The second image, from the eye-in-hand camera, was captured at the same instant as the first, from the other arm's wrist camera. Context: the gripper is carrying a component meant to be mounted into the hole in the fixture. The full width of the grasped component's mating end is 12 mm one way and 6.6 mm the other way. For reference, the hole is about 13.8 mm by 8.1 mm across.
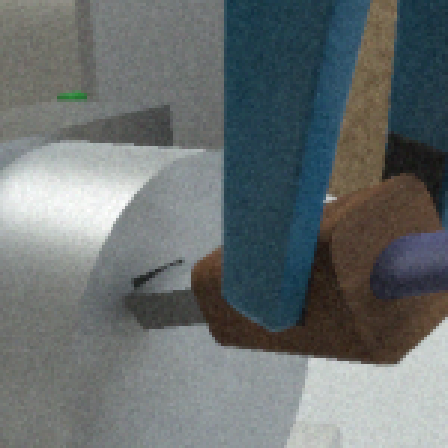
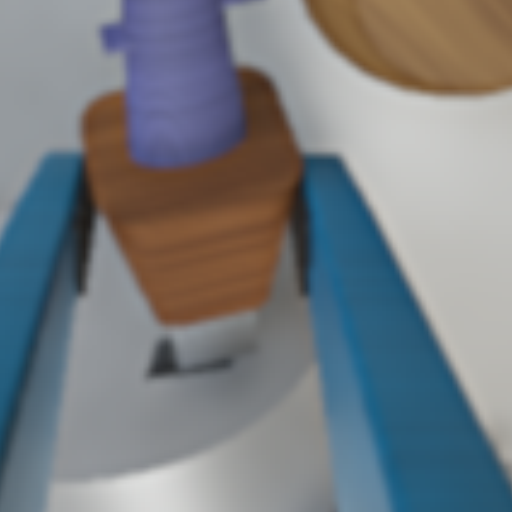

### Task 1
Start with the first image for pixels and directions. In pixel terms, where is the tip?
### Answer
x=152, y=299
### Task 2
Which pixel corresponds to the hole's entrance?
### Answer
x=160, y=291
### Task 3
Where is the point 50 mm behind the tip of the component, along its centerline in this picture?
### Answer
x=396, y=267
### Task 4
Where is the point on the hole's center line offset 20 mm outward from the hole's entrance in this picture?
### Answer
x=258, y=307
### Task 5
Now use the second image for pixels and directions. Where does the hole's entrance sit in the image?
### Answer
x=190, y=353
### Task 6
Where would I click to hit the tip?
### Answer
x=213, y=343
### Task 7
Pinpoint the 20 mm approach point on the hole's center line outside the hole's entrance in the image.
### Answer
x=163, y=259
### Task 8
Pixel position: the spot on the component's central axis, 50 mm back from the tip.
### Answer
x=188, y=143
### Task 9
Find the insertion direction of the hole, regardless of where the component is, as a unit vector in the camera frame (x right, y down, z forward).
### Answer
[0.19, 0.78, 0.60]
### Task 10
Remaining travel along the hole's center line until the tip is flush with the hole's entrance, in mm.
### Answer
1.5 mm
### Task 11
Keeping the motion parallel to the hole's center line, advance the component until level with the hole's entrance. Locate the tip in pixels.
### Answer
x=215, y=349
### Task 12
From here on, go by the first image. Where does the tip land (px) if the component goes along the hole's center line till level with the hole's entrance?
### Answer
x=145, y=298
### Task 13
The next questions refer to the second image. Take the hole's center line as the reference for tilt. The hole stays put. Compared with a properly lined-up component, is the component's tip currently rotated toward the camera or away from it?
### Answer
The tip is rotated 15.9° away from the camera.
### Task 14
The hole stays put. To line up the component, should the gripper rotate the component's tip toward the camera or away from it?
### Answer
Rotate the tip 15.9° toward the camera.
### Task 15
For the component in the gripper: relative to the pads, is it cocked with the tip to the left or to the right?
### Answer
Right
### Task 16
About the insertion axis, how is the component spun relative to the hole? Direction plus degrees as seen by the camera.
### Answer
CCW 11.1°
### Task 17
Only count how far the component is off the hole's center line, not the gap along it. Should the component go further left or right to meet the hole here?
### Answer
left
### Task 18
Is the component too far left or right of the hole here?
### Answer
right
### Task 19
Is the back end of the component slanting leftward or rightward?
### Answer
It slants rightward.
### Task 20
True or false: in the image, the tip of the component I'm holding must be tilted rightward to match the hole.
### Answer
True
